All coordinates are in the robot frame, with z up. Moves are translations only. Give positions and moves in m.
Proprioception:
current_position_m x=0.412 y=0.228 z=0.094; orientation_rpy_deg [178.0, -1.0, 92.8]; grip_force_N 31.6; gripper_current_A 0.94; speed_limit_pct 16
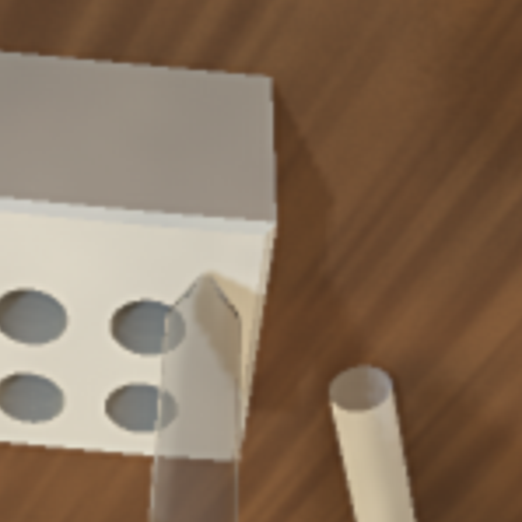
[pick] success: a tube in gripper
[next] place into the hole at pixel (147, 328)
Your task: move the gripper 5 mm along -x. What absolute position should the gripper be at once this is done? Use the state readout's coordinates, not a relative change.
x=0.407 y=0.228 z=0.094
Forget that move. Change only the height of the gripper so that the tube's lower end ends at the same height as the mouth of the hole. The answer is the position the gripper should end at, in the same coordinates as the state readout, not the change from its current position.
x=0.412 y=0.228 z=0.091
